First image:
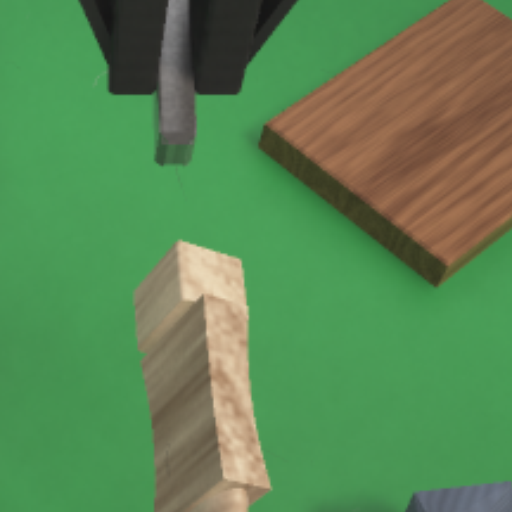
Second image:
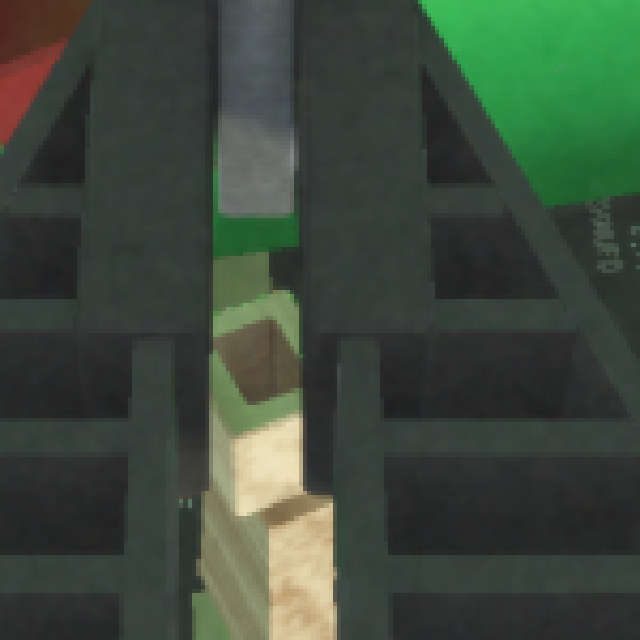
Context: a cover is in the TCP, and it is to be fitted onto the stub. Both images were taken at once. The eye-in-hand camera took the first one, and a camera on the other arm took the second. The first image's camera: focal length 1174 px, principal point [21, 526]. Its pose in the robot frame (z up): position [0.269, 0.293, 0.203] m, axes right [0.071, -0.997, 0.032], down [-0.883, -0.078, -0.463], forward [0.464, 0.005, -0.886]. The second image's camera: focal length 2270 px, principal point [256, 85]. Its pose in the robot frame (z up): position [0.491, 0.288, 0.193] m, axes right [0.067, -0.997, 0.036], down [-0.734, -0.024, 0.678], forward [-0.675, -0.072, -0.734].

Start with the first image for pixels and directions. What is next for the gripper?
Swing the cover's tail end 3 degrees left and 9 degrees away from the camera, pivoting on its leading end. Turn it 25 degrees counterclockwise, as seen from its tail end. Move the cover 1 mm left and 2 mm away from the camera. Then push it straight on.
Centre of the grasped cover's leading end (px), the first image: [186, 275]
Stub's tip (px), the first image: [175, 155]
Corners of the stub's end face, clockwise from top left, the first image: [163, 141], [193, 141], [187, 167], [158, 167]
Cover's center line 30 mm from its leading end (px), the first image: [207, 483]
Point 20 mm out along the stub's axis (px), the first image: [181, 289]
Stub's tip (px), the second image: [255, 181]
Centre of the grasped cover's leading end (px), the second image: [261, 360]
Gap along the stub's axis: 19 mm
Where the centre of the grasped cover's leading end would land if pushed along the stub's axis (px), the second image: [261, 209]
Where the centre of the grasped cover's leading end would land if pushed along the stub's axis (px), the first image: [180, 145]

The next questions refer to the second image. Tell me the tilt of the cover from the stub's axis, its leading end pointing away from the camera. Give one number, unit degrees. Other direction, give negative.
9

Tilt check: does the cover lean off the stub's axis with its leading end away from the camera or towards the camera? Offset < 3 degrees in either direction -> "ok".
Away
